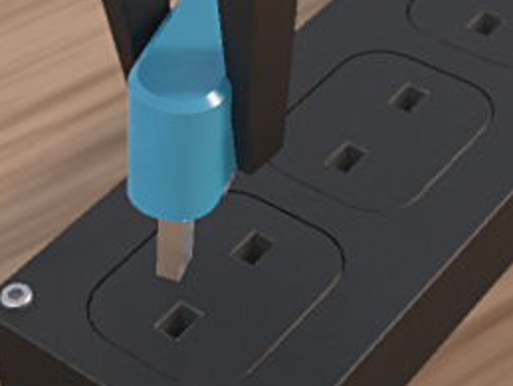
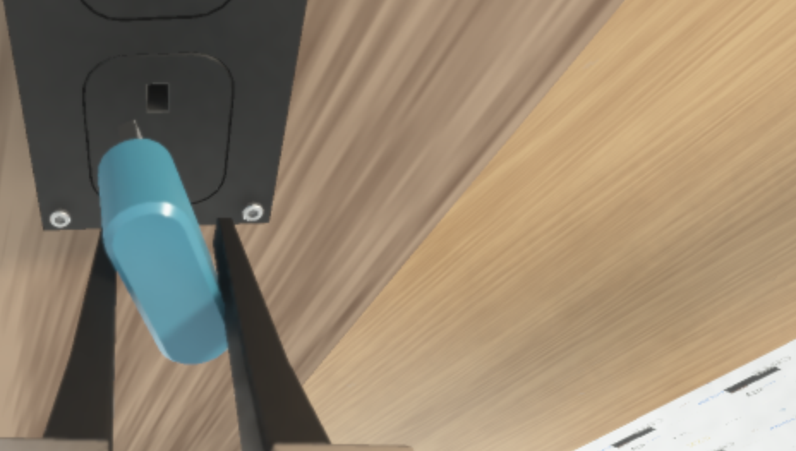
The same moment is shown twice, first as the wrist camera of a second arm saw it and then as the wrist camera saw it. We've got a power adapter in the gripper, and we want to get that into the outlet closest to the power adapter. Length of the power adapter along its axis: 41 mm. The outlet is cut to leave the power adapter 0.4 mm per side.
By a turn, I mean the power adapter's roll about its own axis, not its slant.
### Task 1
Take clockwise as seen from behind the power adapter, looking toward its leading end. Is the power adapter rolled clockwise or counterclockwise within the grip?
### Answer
Counterclockwise
